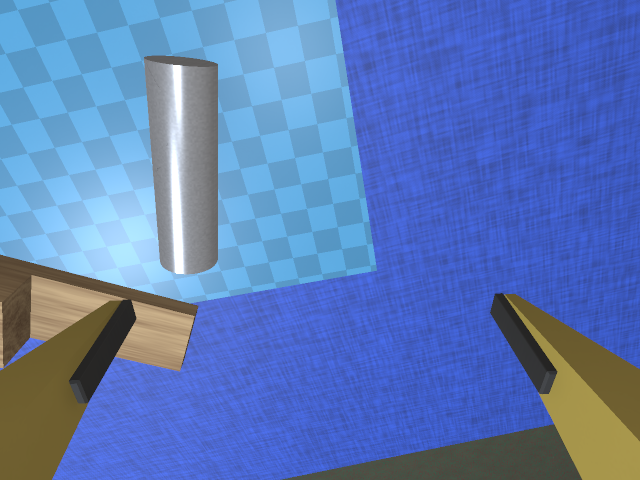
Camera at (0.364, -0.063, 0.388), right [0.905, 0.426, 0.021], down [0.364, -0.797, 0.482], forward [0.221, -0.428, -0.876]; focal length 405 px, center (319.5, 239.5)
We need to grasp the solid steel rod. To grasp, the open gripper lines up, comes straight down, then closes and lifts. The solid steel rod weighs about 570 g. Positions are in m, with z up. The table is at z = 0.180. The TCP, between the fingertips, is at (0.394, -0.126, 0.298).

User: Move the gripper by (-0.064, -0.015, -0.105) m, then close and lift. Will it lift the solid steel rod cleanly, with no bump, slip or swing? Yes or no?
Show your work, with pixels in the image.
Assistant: Open fingertips: (77, 150) and (282, 148)
Their height above the table: 0.013 m
Way in: clear.
The fingers overlap it by 0.017 m from their tips.
Width at the pads: 0.031 m
Once gripped, the pads press on it about 5° from head-on.
Weight: about 570 g
Center of mass: (186, 171), 0.011 m horizontally from the middle of where it's gripped
The pads can hold that.
Answer: Yes

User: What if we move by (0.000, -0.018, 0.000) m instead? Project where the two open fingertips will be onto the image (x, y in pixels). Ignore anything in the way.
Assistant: (120, 352) and (455, 346)

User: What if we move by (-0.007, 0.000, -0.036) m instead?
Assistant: (154, 237) and (436, 233)
